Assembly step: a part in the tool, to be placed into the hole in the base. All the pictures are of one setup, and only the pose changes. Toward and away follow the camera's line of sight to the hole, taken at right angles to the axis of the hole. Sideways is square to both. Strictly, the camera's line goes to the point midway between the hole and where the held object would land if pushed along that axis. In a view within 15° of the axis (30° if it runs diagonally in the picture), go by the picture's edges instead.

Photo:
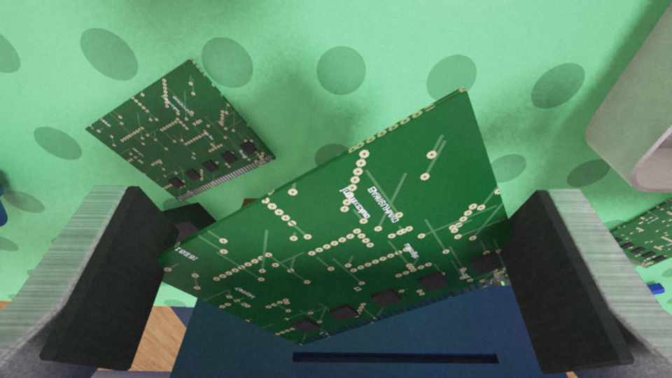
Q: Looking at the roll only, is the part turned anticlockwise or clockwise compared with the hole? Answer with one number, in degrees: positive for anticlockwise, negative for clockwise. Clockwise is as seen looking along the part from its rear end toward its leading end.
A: +5
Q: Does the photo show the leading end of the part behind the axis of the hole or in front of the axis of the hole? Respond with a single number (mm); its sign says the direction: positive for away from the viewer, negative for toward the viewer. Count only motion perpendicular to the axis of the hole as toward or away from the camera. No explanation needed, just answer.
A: +2.2
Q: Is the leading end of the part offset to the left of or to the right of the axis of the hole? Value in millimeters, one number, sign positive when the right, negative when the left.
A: -5.0
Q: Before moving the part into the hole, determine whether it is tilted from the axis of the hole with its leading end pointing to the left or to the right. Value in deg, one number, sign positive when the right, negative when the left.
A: +27
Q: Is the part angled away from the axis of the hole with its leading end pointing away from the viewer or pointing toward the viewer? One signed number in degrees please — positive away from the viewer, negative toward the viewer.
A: +19
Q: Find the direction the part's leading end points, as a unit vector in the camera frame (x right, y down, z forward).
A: [0.53, 0.60, 0.60]

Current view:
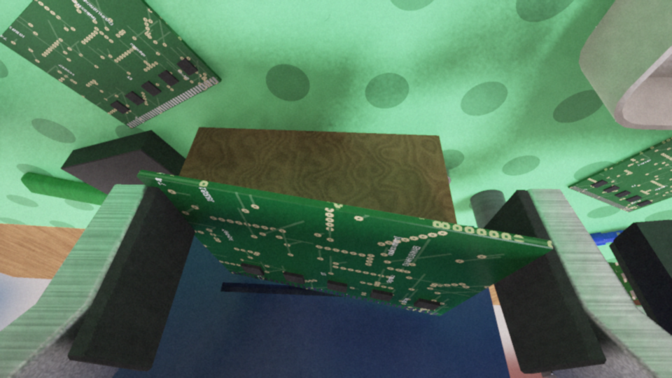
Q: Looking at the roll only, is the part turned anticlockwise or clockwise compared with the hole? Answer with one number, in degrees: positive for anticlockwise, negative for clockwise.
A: -9
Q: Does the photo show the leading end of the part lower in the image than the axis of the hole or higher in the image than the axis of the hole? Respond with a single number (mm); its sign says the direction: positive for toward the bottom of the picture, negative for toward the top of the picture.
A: +1.4
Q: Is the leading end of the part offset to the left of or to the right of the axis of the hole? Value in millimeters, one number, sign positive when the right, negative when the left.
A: +3.0
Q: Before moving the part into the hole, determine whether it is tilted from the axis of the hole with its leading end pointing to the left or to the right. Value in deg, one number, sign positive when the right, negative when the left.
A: 0
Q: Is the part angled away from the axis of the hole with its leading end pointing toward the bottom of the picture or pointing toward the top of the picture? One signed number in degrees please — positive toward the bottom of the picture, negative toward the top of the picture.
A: 0
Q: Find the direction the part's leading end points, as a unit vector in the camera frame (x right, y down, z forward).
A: [-0.01, 0.54, 0.84]

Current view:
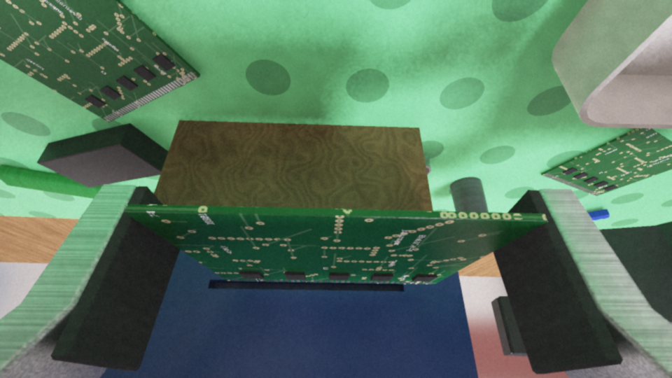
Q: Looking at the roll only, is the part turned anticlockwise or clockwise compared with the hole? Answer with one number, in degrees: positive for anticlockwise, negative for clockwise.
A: 0
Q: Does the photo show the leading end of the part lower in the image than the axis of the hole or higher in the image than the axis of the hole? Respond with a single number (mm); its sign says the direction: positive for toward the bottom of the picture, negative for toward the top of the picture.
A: +0.1
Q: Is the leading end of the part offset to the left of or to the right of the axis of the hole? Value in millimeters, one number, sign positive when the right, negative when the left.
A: +9.6
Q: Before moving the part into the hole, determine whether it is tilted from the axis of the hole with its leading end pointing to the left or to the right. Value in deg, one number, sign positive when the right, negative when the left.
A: 0
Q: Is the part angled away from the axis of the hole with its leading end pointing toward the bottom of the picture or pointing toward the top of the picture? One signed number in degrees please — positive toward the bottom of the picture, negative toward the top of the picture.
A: -1
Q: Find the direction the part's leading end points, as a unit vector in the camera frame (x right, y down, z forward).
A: [-0.04, 0.47, 0.88]

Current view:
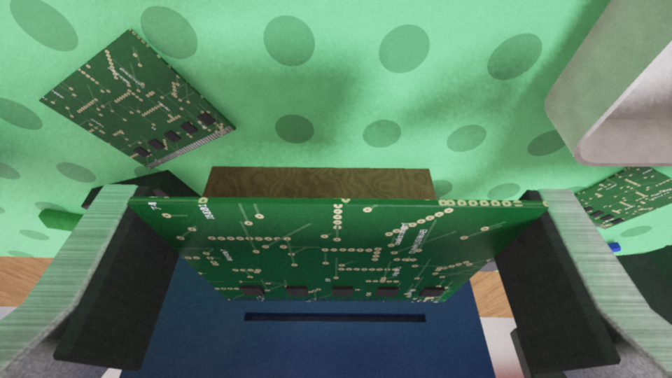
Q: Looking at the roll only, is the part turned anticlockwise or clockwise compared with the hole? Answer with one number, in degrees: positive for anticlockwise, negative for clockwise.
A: 0
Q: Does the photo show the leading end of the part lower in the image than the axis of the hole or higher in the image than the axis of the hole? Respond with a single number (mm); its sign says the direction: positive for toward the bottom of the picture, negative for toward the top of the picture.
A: 0.0
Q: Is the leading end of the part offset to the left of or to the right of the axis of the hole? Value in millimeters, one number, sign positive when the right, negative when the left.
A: 0.0
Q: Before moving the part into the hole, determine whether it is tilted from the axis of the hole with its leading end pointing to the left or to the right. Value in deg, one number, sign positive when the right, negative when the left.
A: 0
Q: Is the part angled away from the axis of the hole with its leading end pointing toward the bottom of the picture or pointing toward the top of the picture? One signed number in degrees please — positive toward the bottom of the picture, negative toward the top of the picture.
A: 0
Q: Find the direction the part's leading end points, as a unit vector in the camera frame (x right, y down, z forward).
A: [-0.01, 0.59, 0.81]

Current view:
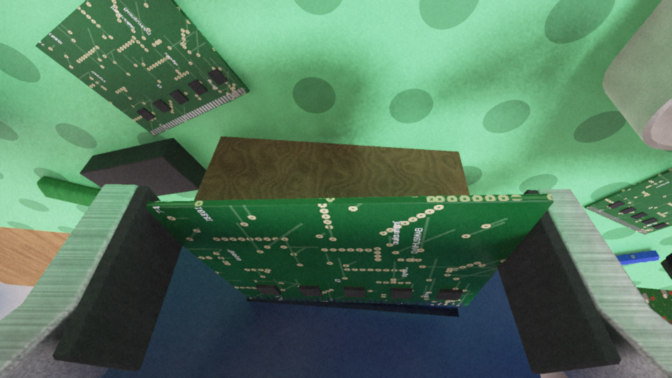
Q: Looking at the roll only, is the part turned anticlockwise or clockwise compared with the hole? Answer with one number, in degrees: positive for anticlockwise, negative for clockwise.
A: 0
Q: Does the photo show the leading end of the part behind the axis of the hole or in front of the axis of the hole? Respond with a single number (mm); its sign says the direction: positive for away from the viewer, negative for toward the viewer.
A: -0.3
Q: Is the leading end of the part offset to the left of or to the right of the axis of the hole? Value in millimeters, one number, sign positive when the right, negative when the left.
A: -0.2
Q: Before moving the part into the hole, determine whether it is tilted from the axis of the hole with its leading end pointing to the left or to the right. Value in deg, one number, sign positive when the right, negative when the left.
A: +9
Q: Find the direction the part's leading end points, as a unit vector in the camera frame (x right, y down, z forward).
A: [0.13, 0.59, 0.80]

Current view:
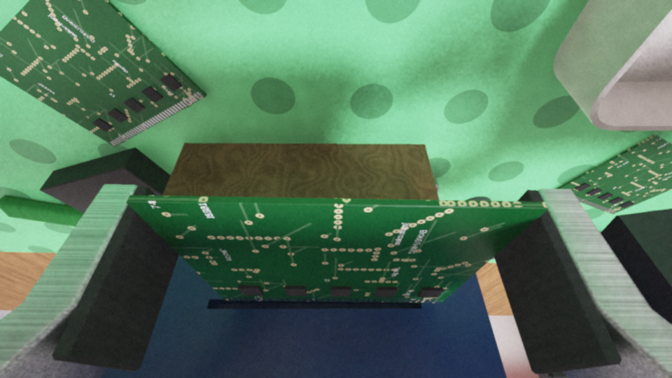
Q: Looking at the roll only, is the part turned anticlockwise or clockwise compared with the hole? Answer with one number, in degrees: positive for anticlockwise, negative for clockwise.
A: -1
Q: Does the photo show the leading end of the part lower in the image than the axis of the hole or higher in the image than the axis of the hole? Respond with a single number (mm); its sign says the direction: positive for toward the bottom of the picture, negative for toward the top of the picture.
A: -0.4
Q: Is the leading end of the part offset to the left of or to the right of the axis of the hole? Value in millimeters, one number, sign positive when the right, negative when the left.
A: +6.9
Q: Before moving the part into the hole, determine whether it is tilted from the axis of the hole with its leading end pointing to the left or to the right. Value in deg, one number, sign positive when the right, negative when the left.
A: 0
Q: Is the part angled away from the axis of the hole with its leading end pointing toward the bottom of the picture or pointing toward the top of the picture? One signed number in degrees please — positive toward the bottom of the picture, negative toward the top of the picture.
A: 0
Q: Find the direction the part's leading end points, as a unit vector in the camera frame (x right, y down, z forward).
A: [-0.02, 0.59, 0.81]

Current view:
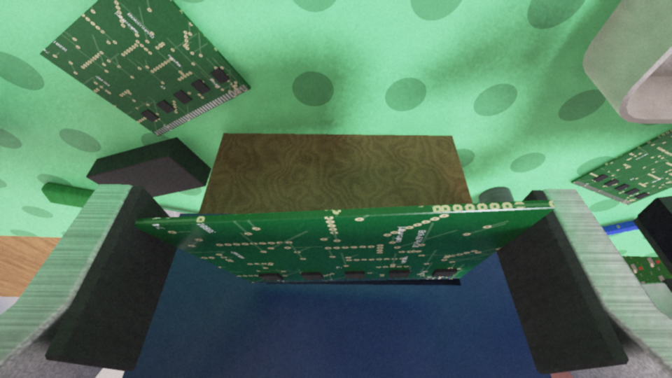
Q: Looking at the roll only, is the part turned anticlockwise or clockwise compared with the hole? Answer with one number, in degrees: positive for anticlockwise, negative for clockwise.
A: 0
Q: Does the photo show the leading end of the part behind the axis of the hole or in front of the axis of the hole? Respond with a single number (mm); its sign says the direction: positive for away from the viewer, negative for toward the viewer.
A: -3.8
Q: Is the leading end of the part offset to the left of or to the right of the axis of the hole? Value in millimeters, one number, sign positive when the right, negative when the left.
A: -4.5
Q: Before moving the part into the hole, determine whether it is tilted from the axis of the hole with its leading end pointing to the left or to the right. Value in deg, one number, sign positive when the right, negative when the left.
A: +5
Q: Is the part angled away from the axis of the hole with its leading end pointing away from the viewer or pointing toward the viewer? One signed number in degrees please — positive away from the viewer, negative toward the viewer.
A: +9
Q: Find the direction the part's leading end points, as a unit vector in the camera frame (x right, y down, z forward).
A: [0.11, 0.46, 0.88]

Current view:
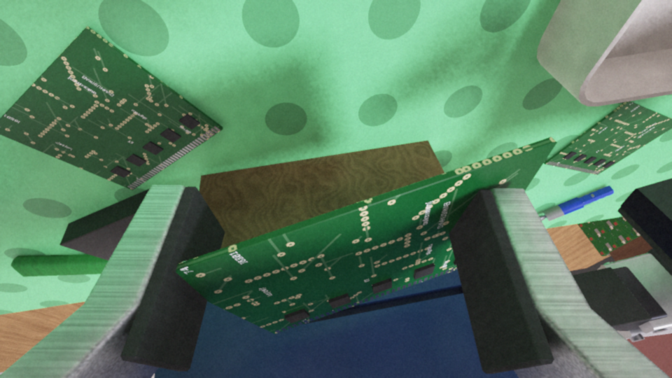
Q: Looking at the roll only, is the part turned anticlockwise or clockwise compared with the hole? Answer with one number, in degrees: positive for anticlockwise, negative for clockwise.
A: +7
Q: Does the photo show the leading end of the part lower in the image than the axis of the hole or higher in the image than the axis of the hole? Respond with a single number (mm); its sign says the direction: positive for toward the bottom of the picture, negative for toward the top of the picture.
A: +0.2
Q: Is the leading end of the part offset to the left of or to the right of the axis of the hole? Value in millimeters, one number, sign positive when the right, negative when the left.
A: +0.7
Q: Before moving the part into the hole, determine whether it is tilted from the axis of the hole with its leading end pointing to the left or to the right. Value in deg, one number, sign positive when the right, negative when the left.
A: +7
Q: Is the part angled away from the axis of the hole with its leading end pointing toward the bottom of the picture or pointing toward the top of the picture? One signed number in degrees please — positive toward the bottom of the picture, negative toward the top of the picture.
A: -1
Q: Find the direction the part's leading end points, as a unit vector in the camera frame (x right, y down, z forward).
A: [0.16, 0.56, 0.81]
